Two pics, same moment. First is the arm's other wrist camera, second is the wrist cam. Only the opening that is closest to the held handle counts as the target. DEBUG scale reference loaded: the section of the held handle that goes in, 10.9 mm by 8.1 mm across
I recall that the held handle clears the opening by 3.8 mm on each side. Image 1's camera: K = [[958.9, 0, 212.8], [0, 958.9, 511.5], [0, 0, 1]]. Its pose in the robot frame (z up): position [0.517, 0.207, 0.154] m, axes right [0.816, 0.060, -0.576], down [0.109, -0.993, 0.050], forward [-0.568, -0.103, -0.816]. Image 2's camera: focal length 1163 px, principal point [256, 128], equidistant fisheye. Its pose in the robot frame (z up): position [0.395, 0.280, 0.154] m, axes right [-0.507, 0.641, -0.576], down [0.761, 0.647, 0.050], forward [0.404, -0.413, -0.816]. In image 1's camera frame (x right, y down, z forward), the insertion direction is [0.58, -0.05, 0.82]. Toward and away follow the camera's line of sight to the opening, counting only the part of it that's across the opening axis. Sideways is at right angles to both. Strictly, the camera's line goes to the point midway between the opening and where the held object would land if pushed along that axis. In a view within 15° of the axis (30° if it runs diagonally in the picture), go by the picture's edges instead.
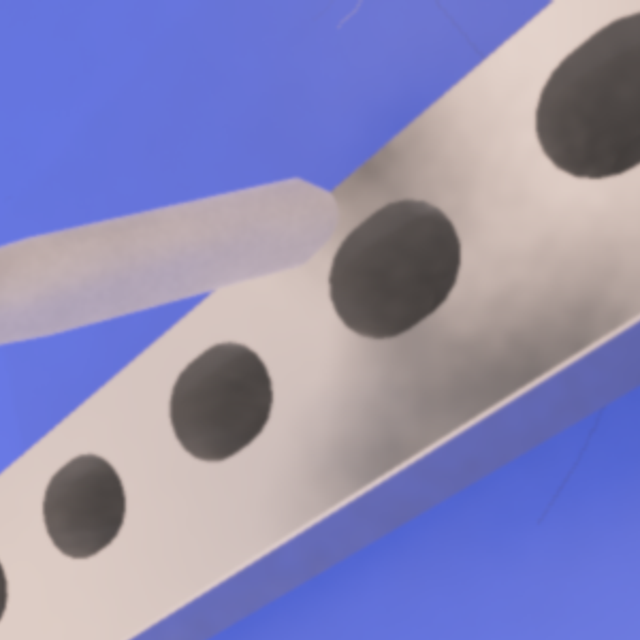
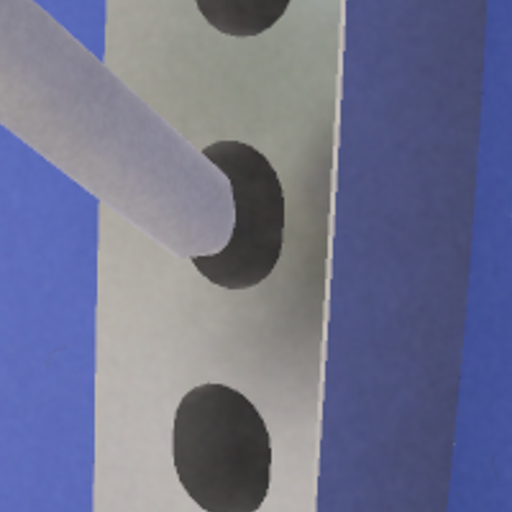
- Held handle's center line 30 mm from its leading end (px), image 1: [98, 272]
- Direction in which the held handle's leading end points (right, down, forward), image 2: [0.49, 0.49, 0.72]
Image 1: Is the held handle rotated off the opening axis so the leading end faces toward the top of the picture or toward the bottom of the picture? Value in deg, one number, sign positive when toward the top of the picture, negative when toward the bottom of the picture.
27
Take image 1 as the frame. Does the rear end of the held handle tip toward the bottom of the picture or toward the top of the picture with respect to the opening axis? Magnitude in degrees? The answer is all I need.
Down, 27°
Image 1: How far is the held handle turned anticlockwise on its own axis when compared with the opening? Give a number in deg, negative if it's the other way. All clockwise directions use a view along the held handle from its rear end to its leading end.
7
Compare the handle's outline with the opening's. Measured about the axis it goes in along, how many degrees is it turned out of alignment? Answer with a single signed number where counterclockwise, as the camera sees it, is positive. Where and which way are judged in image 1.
+7 degrees
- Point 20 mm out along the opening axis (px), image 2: [122, 235]
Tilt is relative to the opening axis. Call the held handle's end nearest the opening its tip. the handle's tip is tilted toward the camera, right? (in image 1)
yes
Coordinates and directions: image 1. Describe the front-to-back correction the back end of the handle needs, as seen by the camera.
Leaning toward the camera
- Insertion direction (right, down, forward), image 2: [0.58, -0.05, 0.82]
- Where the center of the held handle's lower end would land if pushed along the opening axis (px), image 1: [365, 234]
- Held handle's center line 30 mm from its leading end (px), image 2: [51, 91]
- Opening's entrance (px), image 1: [392, 270]
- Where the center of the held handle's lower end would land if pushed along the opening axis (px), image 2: [272, 217]
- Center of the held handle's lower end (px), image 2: [215, 228]
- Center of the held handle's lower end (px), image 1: [323, 216]
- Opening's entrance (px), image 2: [230, 215]
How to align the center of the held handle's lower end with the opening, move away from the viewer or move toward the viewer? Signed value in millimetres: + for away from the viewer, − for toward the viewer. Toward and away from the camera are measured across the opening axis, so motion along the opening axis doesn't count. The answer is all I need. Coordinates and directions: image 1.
-5.5
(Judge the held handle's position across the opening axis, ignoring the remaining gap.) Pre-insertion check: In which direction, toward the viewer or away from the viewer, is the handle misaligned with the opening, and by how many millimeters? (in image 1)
Away from the viewer, 5.5 mm
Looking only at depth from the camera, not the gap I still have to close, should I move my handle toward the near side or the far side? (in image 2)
Toward the far side.
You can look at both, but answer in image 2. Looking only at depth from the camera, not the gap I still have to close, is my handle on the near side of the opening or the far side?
It's on the near side.
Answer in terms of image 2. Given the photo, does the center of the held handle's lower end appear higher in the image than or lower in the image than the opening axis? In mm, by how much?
Lower, 1.1 mm
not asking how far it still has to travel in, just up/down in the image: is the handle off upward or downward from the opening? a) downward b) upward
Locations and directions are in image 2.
a
